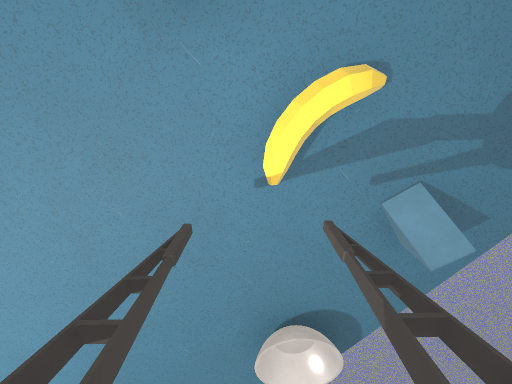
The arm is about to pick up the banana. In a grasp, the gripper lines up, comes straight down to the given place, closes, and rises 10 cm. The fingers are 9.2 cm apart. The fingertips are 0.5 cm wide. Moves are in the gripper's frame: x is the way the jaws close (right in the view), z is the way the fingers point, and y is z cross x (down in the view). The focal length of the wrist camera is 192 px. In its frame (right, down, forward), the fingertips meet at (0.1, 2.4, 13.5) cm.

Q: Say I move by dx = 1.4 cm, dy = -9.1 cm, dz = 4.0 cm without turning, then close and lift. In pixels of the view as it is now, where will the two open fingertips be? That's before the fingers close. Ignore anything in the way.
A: (209, 89) and (337, 85)

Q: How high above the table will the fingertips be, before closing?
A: 1.0 cm

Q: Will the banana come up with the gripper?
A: No.
